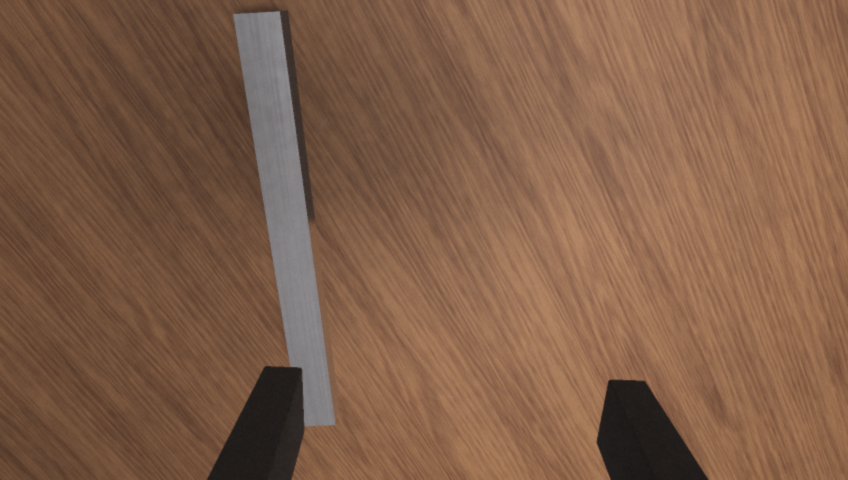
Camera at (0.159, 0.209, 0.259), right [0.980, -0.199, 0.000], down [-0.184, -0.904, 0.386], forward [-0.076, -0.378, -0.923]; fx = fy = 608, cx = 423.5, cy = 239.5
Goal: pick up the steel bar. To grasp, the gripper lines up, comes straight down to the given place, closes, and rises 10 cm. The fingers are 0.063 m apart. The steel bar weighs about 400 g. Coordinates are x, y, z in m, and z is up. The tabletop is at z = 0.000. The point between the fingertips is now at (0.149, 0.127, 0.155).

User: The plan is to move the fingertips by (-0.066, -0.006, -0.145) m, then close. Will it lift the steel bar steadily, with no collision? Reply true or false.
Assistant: true
